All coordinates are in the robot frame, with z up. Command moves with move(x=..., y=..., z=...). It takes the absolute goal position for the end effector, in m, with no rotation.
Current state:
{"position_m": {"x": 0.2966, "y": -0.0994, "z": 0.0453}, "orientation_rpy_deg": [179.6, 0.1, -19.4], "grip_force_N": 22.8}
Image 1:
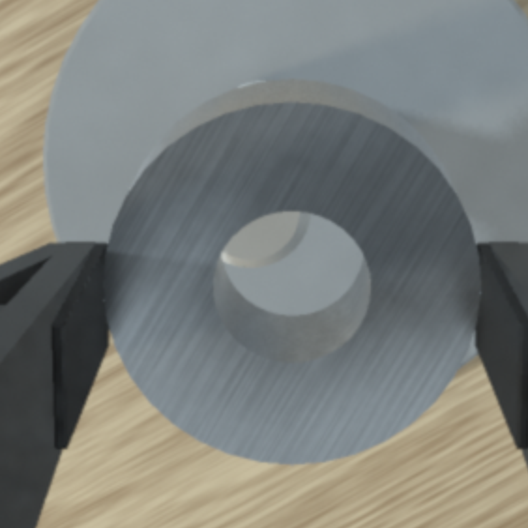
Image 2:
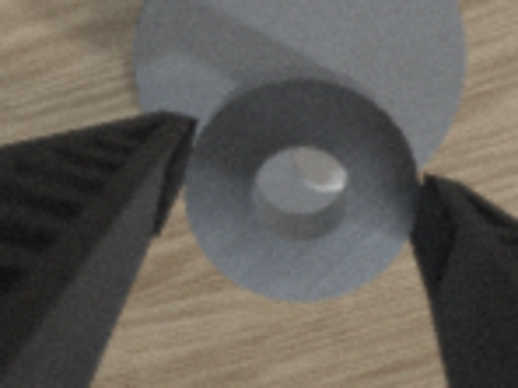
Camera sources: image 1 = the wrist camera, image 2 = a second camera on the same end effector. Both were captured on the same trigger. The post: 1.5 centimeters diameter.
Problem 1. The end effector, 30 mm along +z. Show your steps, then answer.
Now at {"x": 0.2966, "y": -0.0994, "z": 0.0453}
Move by {"x": 0.0000, "y": 0.0000, "z": 0.0300}
x: 0.2966 + 0.0000 = 0.2966
y: -0.0994 + 0.0000 = -0.0994
z: 0.0453 + 0.0300 = 0.0753
Final answer: move(x=0.2966, y=-0.0994, z=0.0753)
